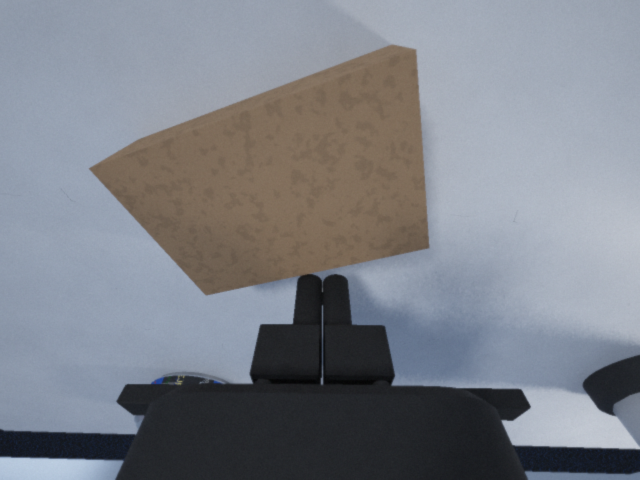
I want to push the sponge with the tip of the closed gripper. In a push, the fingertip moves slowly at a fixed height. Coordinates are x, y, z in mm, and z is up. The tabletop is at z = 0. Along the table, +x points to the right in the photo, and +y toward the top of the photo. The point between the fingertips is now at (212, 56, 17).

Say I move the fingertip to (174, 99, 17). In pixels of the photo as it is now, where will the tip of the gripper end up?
(229, 209)

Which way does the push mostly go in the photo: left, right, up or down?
left

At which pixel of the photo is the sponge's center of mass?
(281, 193)

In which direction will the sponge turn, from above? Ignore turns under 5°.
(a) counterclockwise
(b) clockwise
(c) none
b

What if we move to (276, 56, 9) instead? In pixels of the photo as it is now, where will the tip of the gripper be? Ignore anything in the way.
(444, 272)

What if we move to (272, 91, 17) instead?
(467, 226)

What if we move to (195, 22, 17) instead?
(293, 321)

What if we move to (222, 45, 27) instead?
(343, 313)
